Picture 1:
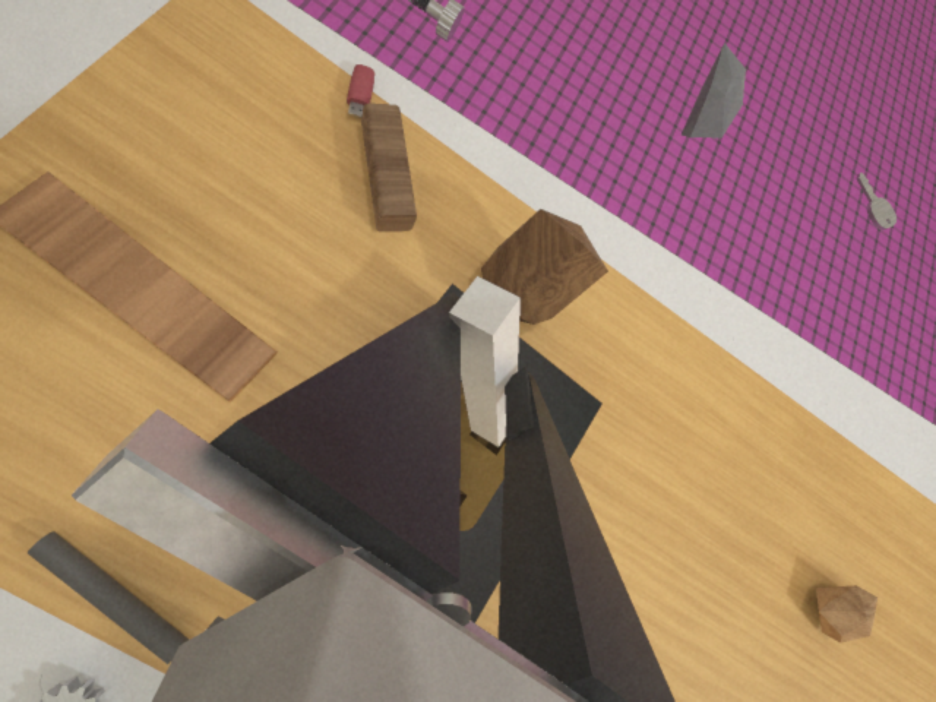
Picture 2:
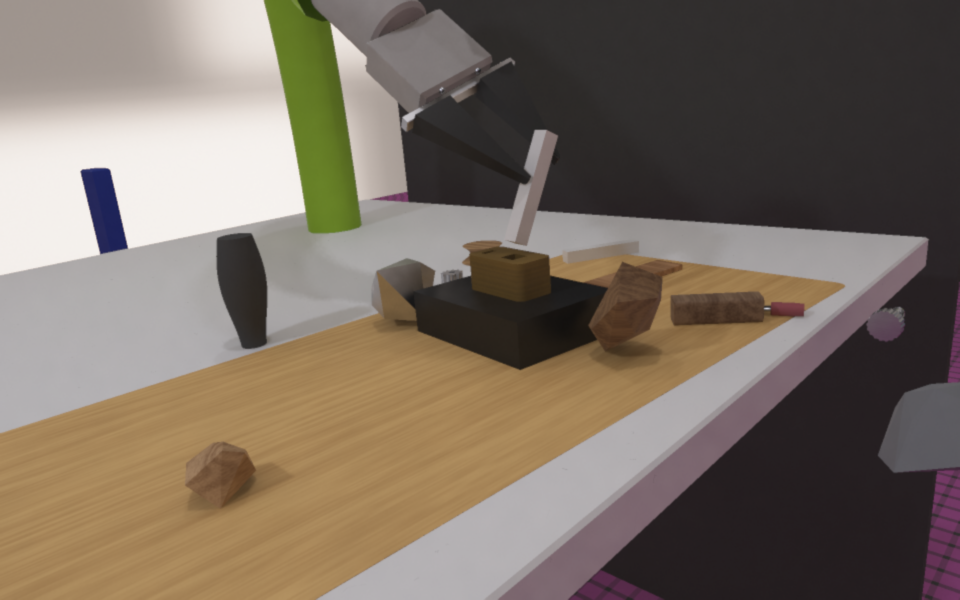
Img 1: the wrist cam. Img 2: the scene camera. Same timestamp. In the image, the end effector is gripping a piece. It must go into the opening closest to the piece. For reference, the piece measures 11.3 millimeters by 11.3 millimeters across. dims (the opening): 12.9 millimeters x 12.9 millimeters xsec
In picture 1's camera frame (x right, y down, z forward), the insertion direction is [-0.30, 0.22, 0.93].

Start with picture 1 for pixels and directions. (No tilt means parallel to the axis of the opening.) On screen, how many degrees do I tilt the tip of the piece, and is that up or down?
19.5°, up

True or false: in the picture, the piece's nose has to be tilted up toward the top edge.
True

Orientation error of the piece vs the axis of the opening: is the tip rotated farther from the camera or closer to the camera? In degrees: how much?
16.4° farther

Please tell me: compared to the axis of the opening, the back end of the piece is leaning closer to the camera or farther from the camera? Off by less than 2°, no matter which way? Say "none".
Closer

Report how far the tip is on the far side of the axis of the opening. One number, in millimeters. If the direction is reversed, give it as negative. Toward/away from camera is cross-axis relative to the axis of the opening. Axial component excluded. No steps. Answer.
-2

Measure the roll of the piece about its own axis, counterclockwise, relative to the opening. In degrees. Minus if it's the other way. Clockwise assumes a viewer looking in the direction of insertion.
0.0
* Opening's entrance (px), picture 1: (492, 430)
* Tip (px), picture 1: (493, 425)
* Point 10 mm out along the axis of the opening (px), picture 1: (501, 428)
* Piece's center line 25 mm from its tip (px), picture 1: (491, 397)
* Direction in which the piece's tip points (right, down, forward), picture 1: [0.06, 0.47, 0.88]
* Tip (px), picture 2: (515, 242)
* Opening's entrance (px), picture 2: (513, 256)
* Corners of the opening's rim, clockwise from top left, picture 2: (500, 257), (514, 253), (527, 256), (512, 260)
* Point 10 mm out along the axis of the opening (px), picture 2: (512, 242)
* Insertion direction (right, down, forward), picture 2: [0.08, 0.95, 0.29]
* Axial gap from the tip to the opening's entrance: 9 mm
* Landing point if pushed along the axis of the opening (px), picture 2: (516, 255)
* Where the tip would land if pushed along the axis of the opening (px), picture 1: (485, 427)

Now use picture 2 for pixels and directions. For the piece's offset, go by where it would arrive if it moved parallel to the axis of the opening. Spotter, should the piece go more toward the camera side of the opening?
Yes

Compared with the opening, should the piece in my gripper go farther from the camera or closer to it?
It should go closer to the camera.
